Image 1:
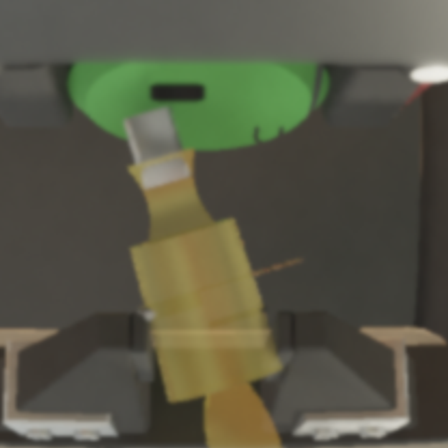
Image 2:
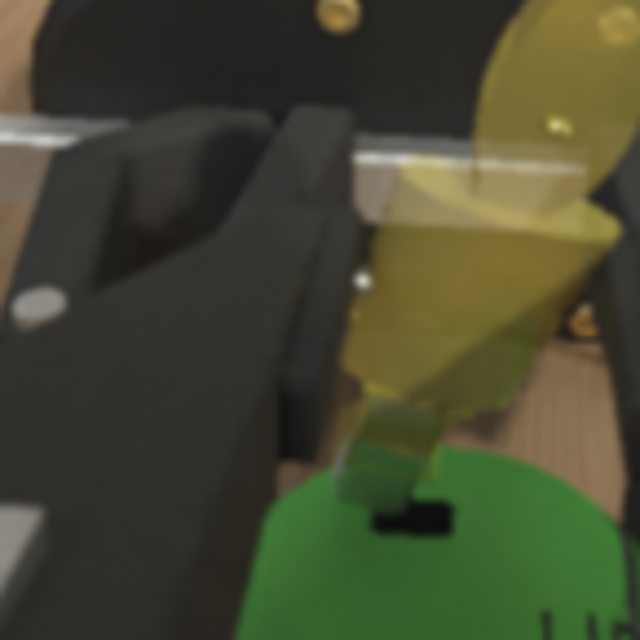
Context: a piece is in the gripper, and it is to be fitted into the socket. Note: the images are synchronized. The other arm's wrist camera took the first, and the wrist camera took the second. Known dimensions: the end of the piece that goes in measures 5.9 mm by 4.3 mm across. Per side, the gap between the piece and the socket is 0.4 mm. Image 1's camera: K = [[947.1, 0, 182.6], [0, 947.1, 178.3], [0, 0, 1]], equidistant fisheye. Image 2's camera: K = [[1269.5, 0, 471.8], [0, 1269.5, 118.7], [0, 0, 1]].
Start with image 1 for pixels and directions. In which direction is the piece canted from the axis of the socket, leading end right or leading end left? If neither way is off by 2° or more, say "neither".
left
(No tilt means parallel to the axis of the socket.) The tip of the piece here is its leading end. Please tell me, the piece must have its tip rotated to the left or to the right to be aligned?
To the right.
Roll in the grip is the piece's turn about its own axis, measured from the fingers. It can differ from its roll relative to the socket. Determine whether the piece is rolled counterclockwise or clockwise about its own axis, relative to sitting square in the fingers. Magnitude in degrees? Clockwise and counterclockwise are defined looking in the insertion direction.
clockwise, 3°
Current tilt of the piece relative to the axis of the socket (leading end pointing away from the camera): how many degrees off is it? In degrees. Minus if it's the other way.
-23
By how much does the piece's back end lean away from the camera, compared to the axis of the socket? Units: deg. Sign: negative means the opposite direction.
+23
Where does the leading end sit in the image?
(147, 113)
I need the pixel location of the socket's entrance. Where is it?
(177, 92)
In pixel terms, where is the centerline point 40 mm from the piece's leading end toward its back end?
(239, 428)
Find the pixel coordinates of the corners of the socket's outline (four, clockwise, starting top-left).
(148, 83), (206, 83), (205, 102), (150, 102)
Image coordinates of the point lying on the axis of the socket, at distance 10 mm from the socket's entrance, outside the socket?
(177, 170)
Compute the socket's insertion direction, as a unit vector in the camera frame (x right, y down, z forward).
[0.00, -0.93, 0.36]
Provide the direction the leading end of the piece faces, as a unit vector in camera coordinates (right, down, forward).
[-0.28, -0.96, -0.03]
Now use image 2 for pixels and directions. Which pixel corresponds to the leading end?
(368, 485)
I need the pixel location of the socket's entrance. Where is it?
(412, 517)
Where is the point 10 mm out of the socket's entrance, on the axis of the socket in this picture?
(417, 406)
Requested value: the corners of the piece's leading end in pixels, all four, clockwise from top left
(336, 452), (407, 471), (400, 519), (327, 500)
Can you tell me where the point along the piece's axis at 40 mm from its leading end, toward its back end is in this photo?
(544, 131)
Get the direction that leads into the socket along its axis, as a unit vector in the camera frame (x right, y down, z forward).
[-0.05, 0.95, 0.32]
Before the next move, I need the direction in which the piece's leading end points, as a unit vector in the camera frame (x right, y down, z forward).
[-0.31, 0.70, 0.64]
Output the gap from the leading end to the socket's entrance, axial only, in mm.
2.7 mm
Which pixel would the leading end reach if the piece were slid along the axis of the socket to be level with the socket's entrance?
(367, 514)
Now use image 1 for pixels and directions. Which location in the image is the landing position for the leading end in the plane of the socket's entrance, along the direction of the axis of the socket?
(147, 92)
